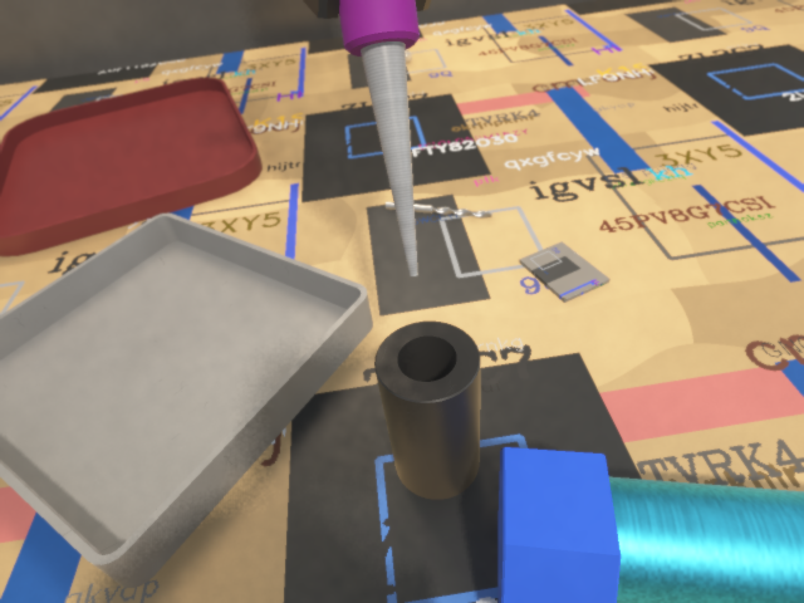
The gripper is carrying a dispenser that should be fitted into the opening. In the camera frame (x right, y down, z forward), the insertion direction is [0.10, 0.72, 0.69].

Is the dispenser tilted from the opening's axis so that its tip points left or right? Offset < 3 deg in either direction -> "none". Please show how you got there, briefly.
Tip at [414, 275]
50 mm back along its center line: [381, 42]
If it were straight, that would be at [389, 46]
The difference has a component of 8.5 px left
At about 5.35 px/mm, that's 8.5 / 5.35 = 1.6 mm
Its upper end leans asin(1.6 / 50) = 2° that way, so its tip points right
=> none
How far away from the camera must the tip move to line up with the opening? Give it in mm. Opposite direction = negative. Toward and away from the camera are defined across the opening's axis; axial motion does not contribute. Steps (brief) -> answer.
Tip at [414, 275], opening at [426, 358]
Gap along the axis ≈ 25.9 mm
Pushed straight in, it lands at [422, 349]
Its miss has a component of 9.2 px away from the camera
Scale that way ≈ 2.89 px/mm
Offset = 9.2 / 2.89 = 3.2 mm
=> -3.2
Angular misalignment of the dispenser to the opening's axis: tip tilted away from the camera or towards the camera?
towards
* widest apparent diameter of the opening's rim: 59 px
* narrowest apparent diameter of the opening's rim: 45 px
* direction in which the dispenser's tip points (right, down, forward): [0.14, 0.96, 0.24]
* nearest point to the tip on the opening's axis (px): [419, 284]
